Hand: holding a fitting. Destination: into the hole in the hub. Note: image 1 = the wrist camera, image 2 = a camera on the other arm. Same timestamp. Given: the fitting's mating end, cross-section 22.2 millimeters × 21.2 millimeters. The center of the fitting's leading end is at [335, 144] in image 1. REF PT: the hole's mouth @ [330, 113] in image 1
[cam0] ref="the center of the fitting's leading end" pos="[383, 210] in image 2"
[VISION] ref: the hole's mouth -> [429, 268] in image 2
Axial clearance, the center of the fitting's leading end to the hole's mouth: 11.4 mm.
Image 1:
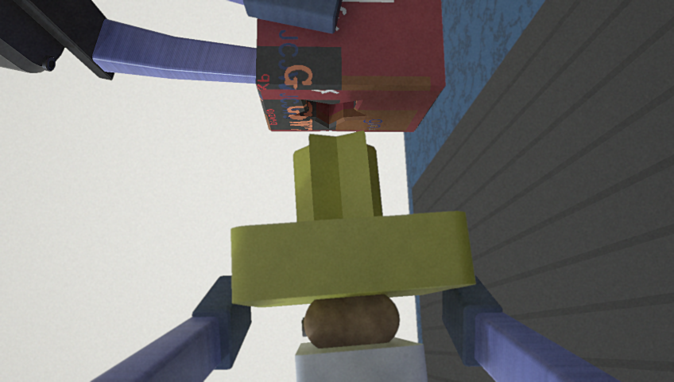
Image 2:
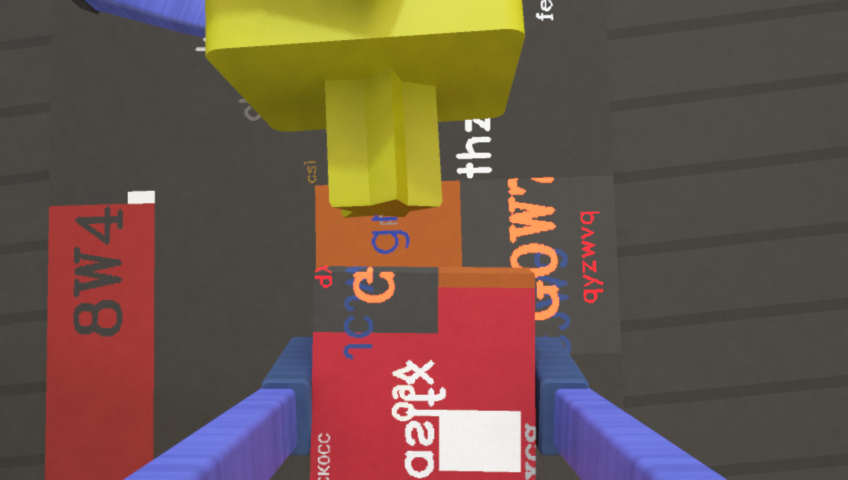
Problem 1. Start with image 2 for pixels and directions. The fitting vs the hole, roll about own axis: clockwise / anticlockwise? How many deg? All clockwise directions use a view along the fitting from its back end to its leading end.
0 degrees
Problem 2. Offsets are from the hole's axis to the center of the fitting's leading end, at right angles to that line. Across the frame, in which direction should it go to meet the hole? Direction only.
right
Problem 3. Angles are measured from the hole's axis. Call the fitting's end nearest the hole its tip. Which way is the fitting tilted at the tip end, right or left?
Right
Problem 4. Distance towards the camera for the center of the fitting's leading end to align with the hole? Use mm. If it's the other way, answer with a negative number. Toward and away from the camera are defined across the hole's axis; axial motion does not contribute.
1
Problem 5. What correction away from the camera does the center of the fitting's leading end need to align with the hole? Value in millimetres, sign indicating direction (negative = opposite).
-1
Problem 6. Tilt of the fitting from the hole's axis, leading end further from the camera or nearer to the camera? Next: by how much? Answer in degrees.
4 degrees nearer
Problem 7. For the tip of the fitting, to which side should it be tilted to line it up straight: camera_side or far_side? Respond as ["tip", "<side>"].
["tip", "far_side"]
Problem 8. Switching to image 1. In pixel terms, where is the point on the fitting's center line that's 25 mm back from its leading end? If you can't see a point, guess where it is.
[342, 240]
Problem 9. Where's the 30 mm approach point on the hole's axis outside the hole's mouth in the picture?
[331, 220]
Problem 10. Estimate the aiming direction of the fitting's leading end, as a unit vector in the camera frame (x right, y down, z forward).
[-0.08, -0.97, 0.24]
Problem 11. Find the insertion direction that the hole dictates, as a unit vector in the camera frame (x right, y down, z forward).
[-0.01, -0.98, 0.18]
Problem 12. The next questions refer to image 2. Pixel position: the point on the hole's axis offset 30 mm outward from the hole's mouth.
[430, 116]
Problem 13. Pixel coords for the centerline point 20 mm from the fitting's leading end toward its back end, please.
[378, 112]
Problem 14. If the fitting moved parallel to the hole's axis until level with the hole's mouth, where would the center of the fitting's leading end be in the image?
[382, 267]
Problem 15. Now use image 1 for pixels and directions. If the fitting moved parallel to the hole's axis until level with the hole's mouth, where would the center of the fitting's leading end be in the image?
[334, 102]
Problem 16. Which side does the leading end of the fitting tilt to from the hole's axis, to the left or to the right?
left
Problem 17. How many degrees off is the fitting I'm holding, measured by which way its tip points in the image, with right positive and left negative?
-4°
